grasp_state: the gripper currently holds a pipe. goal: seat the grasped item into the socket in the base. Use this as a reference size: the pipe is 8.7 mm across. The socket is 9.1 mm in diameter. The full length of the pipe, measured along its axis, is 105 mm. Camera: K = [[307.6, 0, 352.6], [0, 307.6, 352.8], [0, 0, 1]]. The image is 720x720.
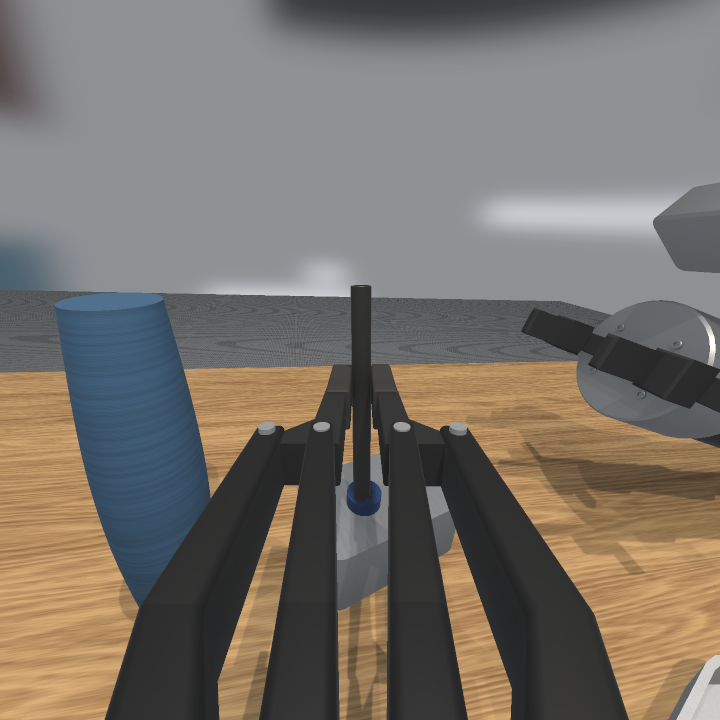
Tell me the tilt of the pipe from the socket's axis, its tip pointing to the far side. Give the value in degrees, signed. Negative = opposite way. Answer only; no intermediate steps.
-5

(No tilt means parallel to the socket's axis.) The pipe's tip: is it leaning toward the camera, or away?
toward

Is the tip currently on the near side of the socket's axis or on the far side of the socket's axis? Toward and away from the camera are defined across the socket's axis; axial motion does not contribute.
near side

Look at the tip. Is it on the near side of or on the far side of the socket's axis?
near side

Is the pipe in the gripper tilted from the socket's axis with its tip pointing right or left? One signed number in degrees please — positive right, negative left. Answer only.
4

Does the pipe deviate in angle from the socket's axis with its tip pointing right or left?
right
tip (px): [361, 494]
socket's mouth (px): [364, 491]
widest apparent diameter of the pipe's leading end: 17 px
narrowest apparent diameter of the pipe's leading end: 12 px
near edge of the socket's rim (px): [363, 498]
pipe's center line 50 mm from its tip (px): [361, 405]
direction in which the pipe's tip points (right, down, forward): [0.01, 0.96, 0.27]
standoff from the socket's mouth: 1.8 mm
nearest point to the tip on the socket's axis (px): [364, 489]
